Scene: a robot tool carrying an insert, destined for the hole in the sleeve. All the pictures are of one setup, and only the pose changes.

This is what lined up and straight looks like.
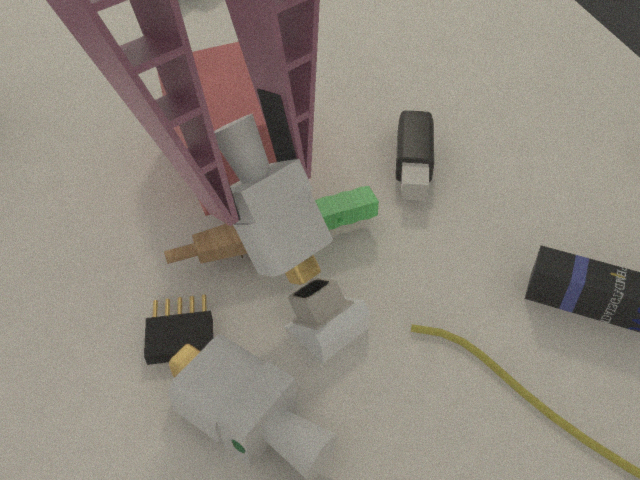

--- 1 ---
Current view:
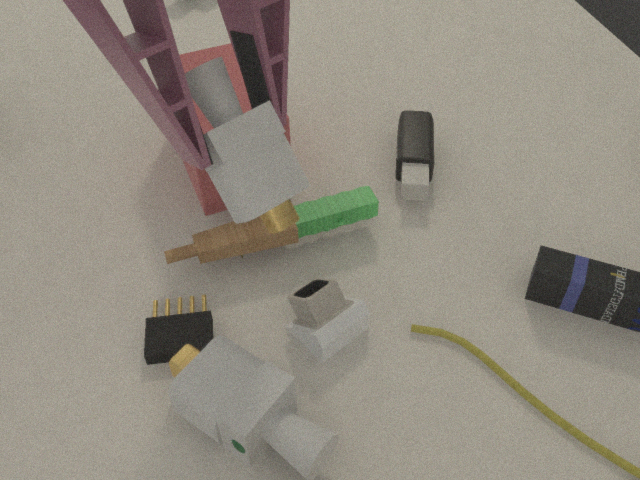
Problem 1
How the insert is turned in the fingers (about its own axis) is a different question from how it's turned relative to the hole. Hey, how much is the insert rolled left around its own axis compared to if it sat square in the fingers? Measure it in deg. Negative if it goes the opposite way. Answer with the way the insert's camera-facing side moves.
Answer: +4
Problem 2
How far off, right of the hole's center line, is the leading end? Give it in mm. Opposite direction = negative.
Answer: +1.3
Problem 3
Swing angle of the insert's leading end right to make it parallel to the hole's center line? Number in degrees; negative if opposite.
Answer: -2
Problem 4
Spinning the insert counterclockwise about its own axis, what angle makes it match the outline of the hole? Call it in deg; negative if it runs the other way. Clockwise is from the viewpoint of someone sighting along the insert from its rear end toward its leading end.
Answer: +4
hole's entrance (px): (311, 288)
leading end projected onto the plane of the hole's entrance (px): (315, 288)

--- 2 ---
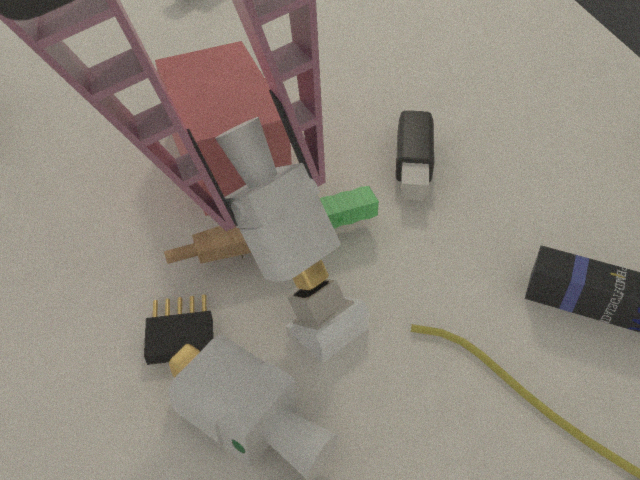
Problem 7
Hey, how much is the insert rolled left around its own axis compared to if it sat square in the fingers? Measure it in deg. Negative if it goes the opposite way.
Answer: -23
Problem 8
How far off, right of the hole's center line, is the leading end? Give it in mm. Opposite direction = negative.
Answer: +1.9
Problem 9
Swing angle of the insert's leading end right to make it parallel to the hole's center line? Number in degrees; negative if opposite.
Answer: 0
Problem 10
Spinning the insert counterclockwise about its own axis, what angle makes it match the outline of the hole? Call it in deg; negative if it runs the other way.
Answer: -1
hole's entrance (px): (311, 288)
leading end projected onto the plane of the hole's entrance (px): (317, 289)

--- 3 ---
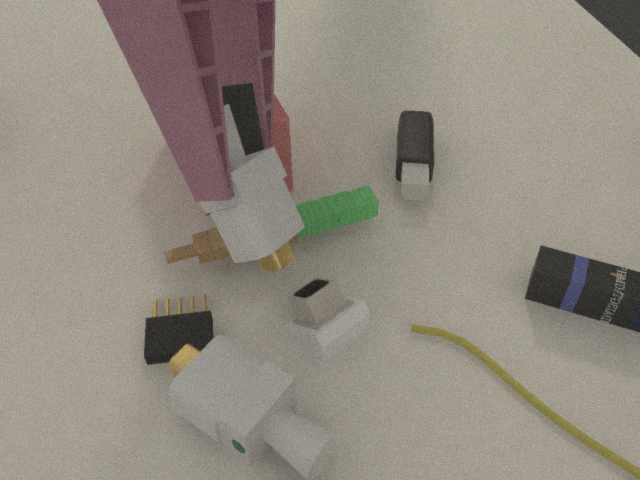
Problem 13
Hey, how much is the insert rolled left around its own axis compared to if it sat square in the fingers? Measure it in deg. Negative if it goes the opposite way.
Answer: +16
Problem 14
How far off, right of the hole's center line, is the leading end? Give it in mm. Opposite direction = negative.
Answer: -7.2
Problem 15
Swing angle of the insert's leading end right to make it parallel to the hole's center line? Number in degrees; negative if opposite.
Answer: +1
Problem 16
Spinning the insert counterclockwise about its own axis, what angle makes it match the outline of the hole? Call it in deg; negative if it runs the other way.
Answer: -19
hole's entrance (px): (311, 288)
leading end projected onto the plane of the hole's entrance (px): (291, 289)

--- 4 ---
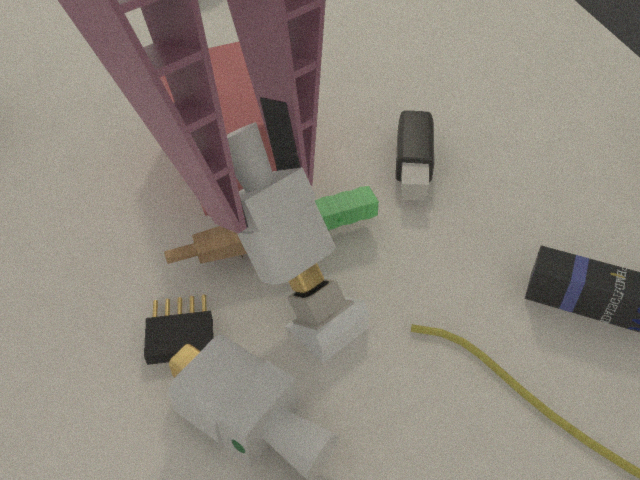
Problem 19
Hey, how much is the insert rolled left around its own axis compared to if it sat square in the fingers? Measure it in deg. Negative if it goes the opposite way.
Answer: +7
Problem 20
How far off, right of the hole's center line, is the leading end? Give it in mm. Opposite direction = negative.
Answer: -0.2
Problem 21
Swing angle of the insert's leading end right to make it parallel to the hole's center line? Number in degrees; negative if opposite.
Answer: 0
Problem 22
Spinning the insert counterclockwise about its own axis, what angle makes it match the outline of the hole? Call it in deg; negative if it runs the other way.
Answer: 0
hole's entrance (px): (311, 288)
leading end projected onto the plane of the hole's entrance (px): (310, 289)

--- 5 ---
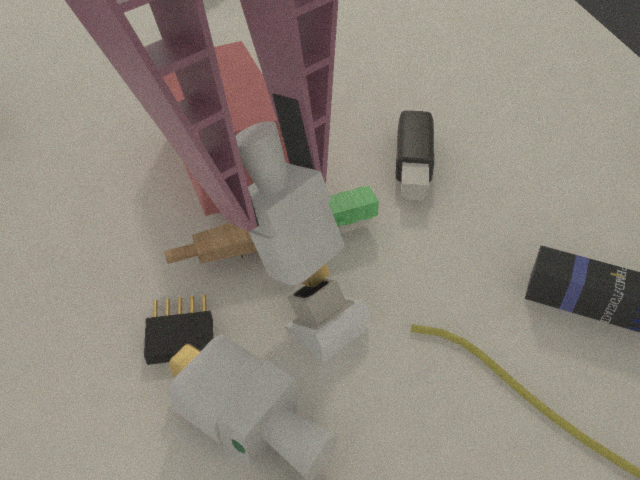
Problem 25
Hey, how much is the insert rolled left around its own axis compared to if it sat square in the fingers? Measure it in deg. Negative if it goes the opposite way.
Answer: -1
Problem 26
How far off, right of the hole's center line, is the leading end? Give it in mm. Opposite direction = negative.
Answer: +3.0
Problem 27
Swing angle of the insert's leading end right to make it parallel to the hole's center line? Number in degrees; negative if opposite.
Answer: +2
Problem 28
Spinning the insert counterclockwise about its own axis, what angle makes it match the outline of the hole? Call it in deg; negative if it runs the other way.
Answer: -2
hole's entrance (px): (311, 288)
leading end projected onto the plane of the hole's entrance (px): (316, 282)

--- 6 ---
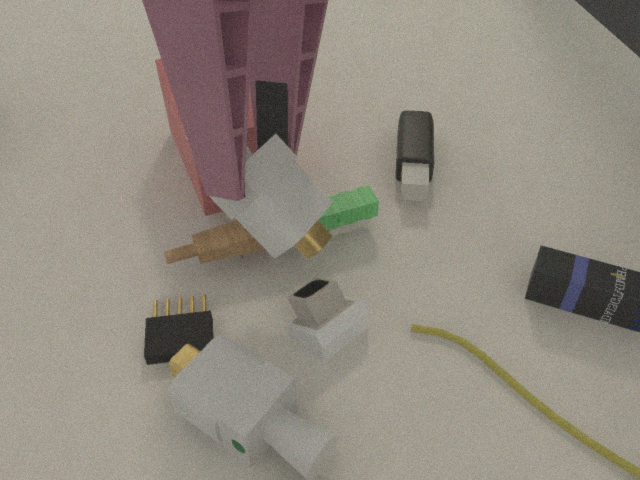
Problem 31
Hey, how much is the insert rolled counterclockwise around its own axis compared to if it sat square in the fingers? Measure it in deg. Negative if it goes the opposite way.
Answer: -16
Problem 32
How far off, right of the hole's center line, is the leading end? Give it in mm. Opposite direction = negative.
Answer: +10.4
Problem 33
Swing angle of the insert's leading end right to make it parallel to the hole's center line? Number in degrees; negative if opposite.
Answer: -18
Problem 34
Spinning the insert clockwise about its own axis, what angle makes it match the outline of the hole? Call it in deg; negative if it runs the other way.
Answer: +16
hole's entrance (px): (311, 288)
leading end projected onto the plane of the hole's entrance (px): (333, 275)
